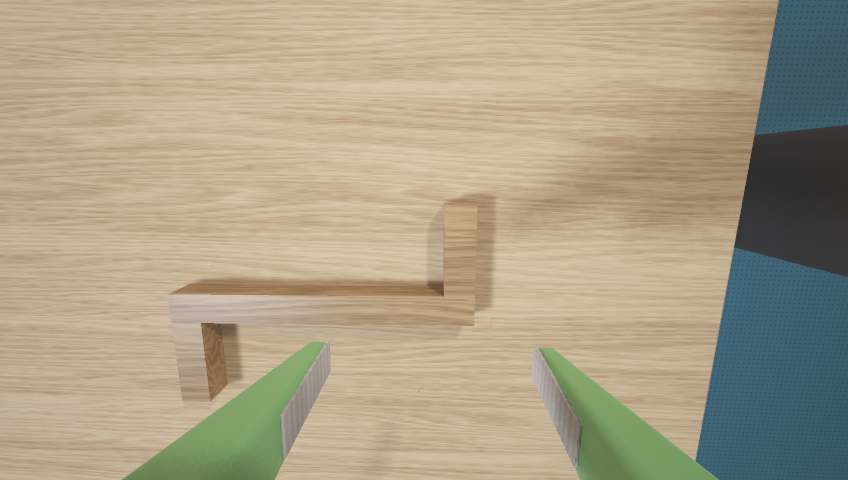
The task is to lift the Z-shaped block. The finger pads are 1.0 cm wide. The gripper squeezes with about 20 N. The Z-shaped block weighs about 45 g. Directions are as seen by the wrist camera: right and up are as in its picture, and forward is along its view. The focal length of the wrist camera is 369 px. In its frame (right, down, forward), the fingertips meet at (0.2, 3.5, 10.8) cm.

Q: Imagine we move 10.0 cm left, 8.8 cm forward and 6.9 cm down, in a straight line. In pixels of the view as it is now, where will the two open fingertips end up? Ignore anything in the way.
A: (185, 433) and (295, 437)

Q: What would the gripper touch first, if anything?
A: Nothing

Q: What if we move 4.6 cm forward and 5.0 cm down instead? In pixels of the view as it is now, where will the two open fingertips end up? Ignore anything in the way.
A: (358, 441) and (500, 446)

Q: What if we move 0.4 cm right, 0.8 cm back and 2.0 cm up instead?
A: (337, 289) and (555, 294)

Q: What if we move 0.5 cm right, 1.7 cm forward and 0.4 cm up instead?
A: (356, 326) and (531, 331)
